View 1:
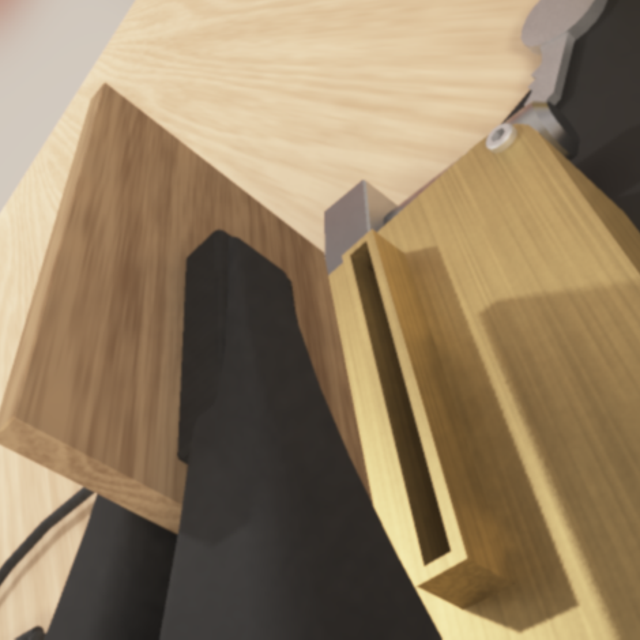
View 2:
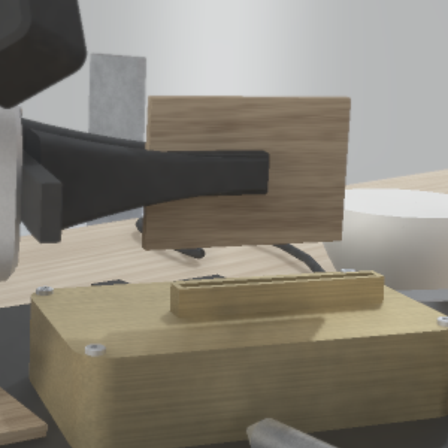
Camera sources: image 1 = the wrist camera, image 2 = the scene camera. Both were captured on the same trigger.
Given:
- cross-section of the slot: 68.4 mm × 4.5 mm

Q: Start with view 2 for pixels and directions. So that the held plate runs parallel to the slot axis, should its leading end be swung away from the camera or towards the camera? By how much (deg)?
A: Towards, 2°

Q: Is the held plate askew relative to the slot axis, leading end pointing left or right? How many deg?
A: Left, 1°

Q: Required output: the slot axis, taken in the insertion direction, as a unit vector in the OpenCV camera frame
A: [-0.03, 0.99, 0.10]

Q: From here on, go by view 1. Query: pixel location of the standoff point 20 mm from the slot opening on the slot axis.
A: (297, 309)

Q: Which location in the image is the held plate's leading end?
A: (342, 397)

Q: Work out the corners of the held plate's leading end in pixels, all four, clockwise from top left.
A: (309, 265), (324, 252), (397, 617), (370, 630)

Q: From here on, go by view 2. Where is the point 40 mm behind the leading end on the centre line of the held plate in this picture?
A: (251, 120)

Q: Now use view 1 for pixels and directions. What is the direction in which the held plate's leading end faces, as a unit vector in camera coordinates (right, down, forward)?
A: [0.76, 0.51, 0.41]

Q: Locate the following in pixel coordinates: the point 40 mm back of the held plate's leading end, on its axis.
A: (115, 245)

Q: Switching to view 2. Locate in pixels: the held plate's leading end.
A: (244, 244)

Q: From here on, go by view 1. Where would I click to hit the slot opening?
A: (389, 370)

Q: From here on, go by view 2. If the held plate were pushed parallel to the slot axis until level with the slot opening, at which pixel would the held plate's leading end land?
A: (243, 280)

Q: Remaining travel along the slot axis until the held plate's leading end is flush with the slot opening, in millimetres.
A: 11.9 mm

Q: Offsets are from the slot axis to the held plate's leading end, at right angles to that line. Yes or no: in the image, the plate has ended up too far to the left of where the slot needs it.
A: Yes

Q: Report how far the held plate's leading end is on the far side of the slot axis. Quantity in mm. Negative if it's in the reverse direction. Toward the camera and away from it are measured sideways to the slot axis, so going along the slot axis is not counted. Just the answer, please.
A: -4.2

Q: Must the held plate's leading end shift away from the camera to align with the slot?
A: Yes

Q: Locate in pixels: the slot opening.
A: (280, 279)

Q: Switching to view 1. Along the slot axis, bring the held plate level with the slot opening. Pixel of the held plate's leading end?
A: (399, 432)

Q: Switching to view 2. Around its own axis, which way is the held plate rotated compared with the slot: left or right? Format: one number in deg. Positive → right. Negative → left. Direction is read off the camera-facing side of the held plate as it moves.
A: 0

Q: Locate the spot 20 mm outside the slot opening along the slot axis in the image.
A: (282, 218)

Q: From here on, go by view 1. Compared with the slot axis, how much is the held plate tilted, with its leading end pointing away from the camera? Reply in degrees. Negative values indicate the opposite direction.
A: 1
